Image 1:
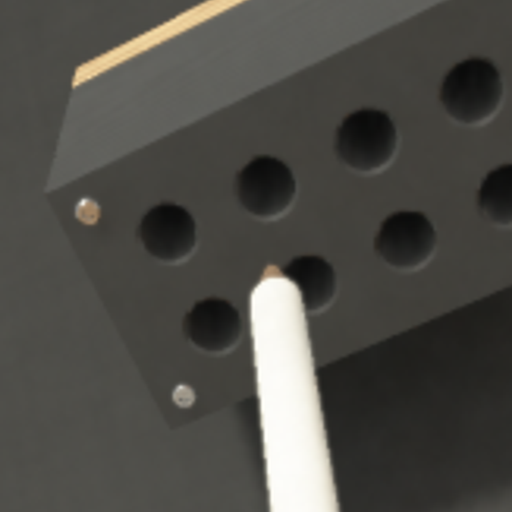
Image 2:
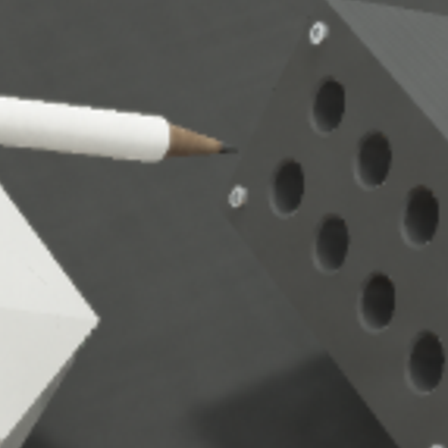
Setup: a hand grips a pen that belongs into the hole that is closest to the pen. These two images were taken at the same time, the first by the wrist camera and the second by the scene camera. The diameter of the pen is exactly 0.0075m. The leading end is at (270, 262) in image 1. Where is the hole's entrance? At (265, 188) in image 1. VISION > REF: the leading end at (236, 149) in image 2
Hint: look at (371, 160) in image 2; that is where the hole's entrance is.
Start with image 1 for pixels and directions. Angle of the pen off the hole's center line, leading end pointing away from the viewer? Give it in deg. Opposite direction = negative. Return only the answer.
+3
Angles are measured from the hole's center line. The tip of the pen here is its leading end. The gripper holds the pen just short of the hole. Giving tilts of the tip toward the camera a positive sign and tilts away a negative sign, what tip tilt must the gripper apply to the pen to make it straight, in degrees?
+3°
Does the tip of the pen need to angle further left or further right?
Further right
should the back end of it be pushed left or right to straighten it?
left
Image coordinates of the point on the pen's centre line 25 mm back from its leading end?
(279, 324)
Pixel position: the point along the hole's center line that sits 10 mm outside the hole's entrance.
(266, 210)
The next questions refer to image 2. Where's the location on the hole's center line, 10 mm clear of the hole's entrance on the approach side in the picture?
(326, 154)
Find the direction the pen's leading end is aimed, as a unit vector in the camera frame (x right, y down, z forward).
[0.63, 0.16, 0.76]
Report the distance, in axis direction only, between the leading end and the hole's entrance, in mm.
28.2 mm
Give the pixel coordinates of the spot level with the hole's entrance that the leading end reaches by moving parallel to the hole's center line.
(368, 165)
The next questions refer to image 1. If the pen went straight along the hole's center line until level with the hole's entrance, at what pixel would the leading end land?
(268, 195)
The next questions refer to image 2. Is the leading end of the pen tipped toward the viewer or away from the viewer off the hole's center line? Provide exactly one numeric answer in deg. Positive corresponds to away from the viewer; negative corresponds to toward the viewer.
+3
